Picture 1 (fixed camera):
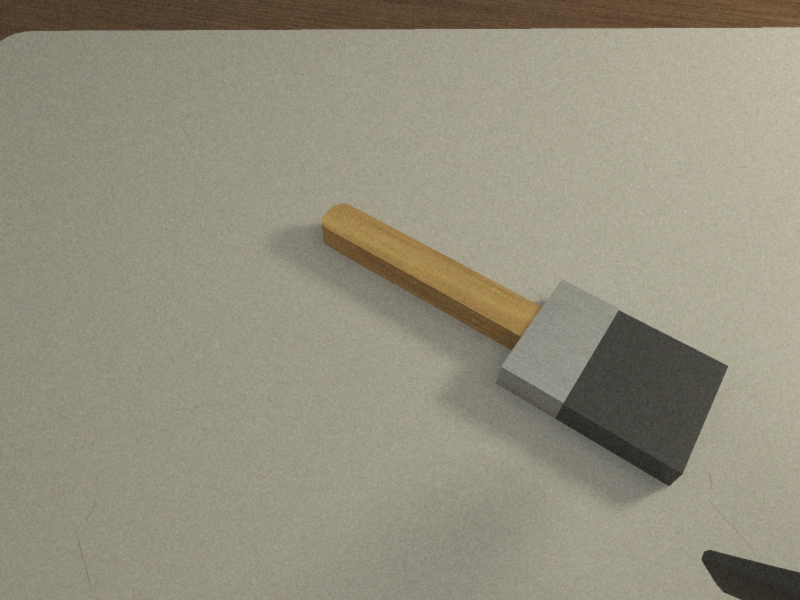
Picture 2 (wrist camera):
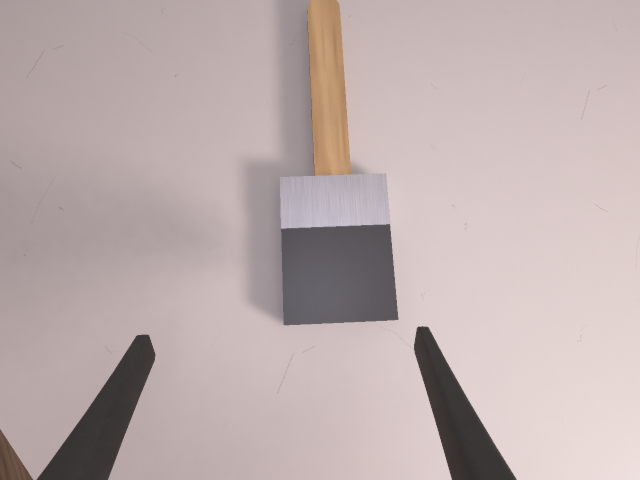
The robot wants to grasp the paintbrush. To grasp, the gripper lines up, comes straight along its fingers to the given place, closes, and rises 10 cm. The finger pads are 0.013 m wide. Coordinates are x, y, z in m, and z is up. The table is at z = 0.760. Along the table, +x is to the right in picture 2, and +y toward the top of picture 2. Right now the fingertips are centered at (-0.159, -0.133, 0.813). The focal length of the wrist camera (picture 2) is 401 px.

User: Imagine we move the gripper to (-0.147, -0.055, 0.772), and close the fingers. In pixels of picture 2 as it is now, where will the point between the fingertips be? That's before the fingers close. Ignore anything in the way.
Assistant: (317, 177)

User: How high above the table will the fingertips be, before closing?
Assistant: 0.012 m

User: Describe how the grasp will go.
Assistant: It's held firmly, and lifts cleanly.
